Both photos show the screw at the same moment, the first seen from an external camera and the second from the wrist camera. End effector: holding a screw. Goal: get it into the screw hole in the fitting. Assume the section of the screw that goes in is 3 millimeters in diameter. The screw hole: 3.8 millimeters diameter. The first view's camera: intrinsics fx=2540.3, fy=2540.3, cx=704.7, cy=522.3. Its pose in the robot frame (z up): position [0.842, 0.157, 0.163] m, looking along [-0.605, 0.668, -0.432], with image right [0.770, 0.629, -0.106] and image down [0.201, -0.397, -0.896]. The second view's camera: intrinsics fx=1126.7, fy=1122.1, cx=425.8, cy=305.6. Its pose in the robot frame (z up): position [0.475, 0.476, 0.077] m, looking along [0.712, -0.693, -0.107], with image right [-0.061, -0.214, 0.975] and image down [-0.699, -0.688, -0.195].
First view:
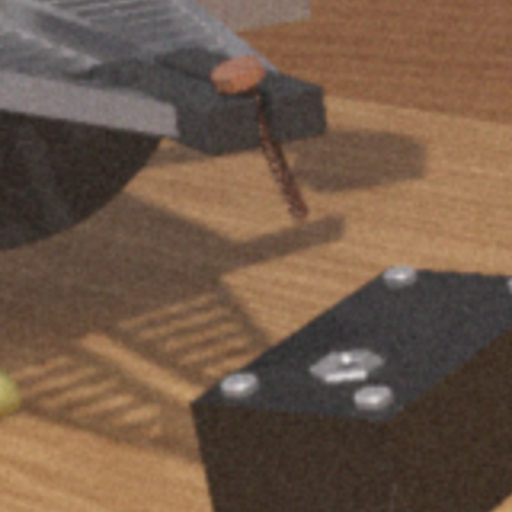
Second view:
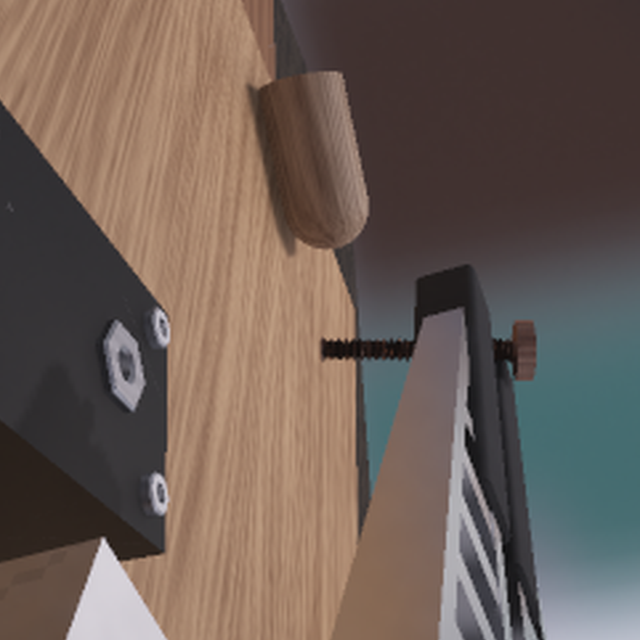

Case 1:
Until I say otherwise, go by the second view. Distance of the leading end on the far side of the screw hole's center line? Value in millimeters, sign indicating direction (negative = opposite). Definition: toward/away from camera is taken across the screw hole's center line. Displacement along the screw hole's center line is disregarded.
0.2
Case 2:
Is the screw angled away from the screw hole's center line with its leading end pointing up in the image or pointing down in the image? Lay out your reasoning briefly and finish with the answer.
Leading end at (320, 349)
20 mm back along its center line: (491, 350)
If it were straight, that would be at (489, 316)
The difference has a component of 34.3 px down in the image
At about 8.58 px/mm, that's 34.3 / 8.58 = 4.0 mm
Its tail end leans asin(4.0 / 20) = 12° that way, so its leading end points up in the image
Final answer: up
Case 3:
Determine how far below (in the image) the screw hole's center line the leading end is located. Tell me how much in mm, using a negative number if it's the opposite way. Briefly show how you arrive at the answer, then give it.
Leading end at (320, 349), screw hole at (127, 364)
Gap along the axis ≈ 23.3 mm
Pushed straight in, it lands at (132, 386)
Its miss has a component of 22.6 px down in the image
Scale that way ≈ 8.38 px/mm
Offset = 22.6 / 8.38 = 2.7 mm
Final answer: 2.7
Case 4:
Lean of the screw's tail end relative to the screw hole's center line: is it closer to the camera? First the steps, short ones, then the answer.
If it were straight, the screw would be seen about 78° from end-on
It's seen about 87° from end-on
Its tail end leans 87 - 78 = 9° farther from the camera, so its leading end points closer to the camera
Final answer: no
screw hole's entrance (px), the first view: (347, 362)
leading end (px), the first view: (301, 217)
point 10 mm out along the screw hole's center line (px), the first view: (335, 300)
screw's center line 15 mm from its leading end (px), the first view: (262, 128)
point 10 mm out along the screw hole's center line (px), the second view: (207, 348)
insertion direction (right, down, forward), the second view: [-0.97, 0.20, 0.11]
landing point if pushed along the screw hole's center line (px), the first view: (329, 365)
